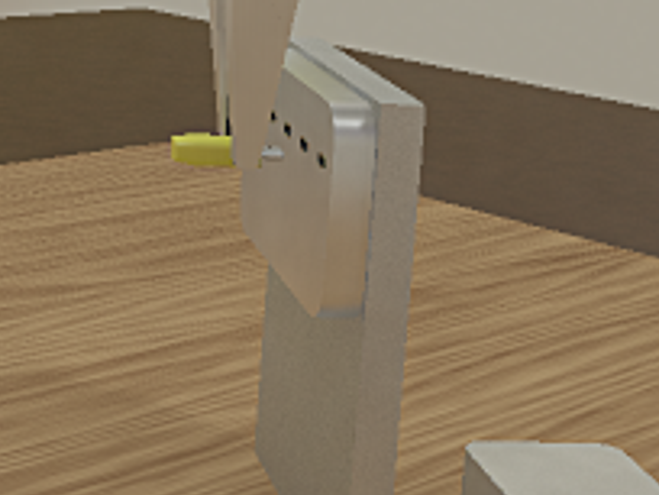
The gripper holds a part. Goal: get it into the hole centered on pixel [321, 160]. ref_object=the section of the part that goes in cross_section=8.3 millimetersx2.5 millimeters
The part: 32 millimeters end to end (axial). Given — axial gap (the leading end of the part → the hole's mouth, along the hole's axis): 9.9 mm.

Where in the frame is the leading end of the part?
[281, 153]
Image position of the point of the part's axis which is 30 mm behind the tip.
[181, 149]
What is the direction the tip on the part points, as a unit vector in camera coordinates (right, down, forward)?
[1.00, 0.05, 0.08]
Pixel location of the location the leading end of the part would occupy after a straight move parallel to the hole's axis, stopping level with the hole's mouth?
[313, 154]
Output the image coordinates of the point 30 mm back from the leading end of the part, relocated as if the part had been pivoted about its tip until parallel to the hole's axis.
[181, 150]
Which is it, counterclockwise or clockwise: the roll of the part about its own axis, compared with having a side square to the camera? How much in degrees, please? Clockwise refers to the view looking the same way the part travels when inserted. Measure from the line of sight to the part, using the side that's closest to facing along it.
Hard to tell from this view: probably between 39 degrees clockwise and 15 degrees counterclockwise. I'd look again from closer, or from another side.
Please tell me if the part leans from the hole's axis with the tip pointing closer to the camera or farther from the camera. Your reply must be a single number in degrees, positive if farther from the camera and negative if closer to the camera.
-1
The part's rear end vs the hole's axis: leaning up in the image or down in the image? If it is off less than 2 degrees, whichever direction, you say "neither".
neither
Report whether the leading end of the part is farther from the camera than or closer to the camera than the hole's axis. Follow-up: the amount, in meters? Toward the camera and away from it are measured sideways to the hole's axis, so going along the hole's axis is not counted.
Can't tell exactly from this view: somewhere between 0.0030 m farther and 0.0190 m farther. I'd look again from closer, or from another side.
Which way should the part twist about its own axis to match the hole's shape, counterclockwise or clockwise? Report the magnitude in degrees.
Can't tell exactly from this view: probably between 16 degrees clockwise and 37 degrees counterclockwise. A closer look or another angle would help.
